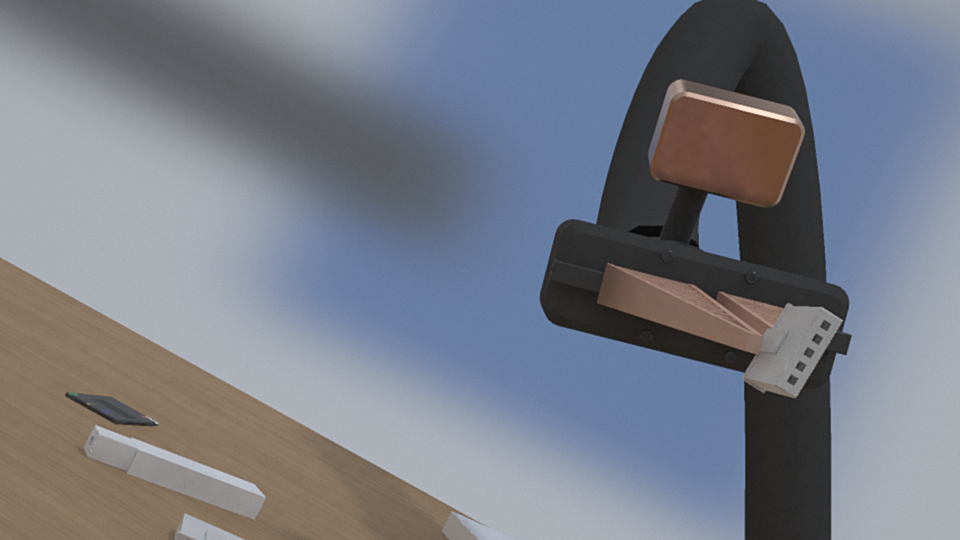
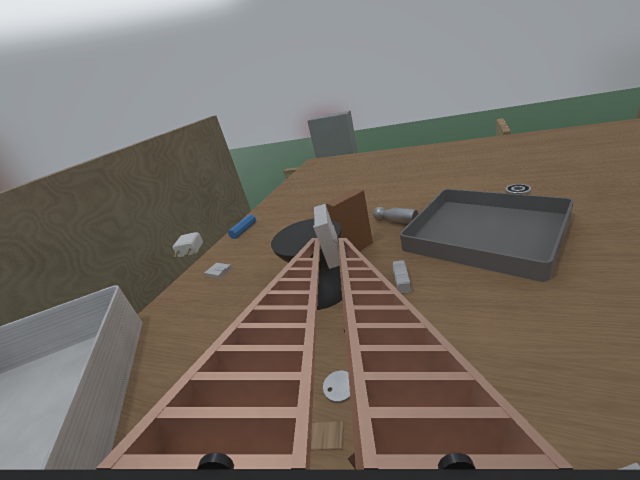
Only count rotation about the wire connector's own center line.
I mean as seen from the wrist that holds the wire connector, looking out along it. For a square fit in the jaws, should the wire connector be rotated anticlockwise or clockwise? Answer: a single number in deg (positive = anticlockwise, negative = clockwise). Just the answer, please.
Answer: -17.9
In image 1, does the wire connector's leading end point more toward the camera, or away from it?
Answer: toward
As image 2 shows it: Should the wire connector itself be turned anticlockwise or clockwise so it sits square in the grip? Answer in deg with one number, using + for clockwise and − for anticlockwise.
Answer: 17.9
